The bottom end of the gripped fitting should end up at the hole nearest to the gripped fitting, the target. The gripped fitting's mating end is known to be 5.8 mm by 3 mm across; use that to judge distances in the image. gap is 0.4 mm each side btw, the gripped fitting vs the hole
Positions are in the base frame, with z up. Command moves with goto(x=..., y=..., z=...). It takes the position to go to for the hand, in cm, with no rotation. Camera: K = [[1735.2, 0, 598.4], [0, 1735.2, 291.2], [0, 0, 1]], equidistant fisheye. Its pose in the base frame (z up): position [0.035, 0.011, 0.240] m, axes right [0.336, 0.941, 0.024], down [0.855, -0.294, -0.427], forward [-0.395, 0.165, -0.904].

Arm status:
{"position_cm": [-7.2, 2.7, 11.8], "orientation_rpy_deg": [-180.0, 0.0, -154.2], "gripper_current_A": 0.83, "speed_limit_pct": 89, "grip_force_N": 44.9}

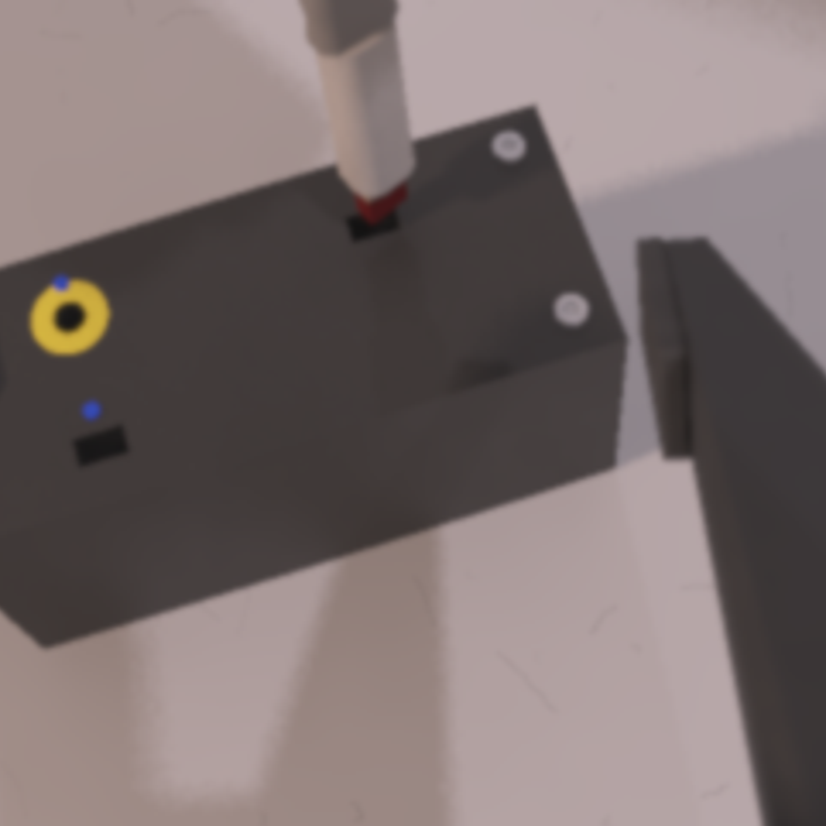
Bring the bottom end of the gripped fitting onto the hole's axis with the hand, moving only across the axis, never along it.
goto(x=-7.2, y=2.5, z=11.8)
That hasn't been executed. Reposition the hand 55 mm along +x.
goto(x=-1.7, y=2.7, z=11.8)
